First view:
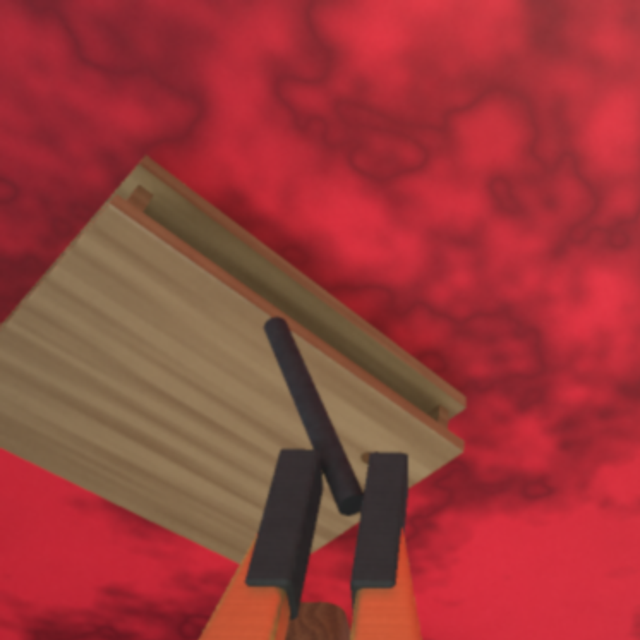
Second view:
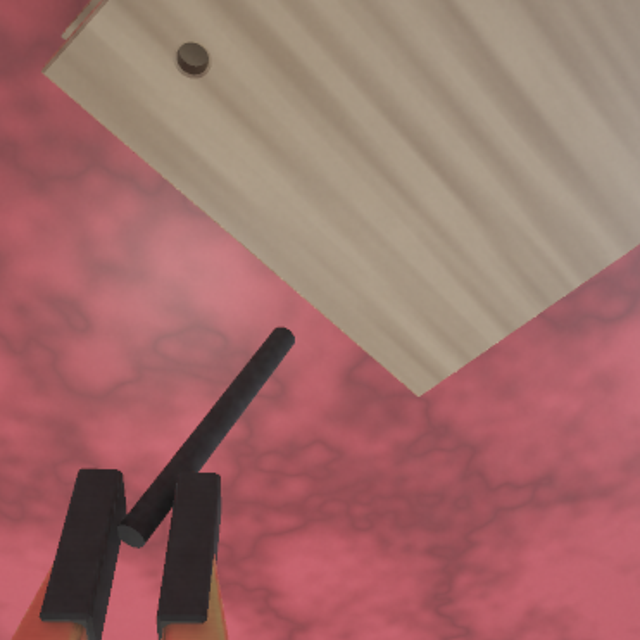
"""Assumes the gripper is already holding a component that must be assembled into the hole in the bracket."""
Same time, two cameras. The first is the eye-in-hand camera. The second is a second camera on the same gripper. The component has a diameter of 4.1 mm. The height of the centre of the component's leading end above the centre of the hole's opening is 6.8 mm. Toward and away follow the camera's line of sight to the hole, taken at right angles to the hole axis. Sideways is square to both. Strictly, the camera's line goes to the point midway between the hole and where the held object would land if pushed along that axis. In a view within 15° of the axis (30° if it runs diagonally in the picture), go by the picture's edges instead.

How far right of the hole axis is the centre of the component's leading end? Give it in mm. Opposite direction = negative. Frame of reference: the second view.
16.5
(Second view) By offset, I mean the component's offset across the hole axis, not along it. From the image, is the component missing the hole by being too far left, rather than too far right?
No
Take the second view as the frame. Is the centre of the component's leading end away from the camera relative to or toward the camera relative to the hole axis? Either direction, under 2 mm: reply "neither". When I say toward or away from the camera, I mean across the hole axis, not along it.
Away
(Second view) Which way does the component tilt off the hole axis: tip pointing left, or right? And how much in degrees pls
Right, 24.7°
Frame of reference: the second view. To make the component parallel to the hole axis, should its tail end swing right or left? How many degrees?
Right, 24.7°
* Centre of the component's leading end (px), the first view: (275, 326)
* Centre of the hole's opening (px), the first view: (370, 459)
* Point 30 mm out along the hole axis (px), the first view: (351, 573)
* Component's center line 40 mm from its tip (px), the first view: (341, 478)
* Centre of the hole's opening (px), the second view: (192, 59)
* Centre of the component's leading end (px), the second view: (283, 337)
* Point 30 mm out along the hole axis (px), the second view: (170, 157)
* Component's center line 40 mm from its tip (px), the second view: (154, 506)
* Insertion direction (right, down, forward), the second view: [-0.08, -0.67, 0.74]
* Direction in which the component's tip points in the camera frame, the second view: [0.35, -0.62, 0.71]
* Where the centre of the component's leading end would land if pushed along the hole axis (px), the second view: (284, 313)
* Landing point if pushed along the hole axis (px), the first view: (283, 304)
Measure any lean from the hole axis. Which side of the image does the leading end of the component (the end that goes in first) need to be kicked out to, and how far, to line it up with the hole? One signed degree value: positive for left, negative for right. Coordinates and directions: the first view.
-23.5°
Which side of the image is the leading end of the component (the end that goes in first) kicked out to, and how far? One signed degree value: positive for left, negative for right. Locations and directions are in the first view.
23.5°
